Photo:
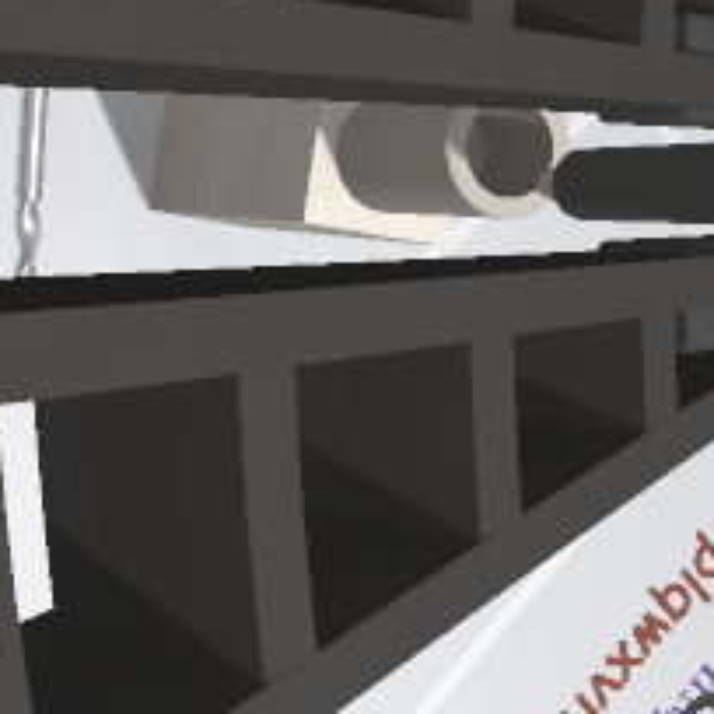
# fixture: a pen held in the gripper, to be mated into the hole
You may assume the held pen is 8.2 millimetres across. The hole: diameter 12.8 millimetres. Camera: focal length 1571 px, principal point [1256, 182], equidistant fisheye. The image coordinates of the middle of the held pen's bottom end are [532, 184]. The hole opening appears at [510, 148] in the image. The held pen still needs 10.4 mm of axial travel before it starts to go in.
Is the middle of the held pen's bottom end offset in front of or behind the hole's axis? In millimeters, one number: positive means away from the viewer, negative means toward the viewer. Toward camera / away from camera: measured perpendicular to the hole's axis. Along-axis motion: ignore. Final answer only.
-1.8
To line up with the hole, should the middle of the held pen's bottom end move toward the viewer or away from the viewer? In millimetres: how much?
away, 1.8 mm
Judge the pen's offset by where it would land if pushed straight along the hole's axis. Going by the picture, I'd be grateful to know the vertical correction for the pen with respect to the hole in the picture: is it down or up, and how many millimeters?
Up, 4.6 mm
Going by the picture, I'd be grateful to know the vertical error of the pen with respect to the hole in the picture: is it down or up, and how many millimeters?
Down, 4.6 mm
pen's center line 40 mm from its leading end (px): [699, 183]
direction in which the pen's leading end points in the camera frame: [-0.79, 0.01, 0.62]
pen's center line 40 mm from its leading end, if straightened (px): [699, 185]
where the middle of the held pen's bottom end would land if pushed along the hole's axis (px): [498, 184]
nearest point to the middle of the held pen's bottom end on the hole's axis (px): [544, 146]
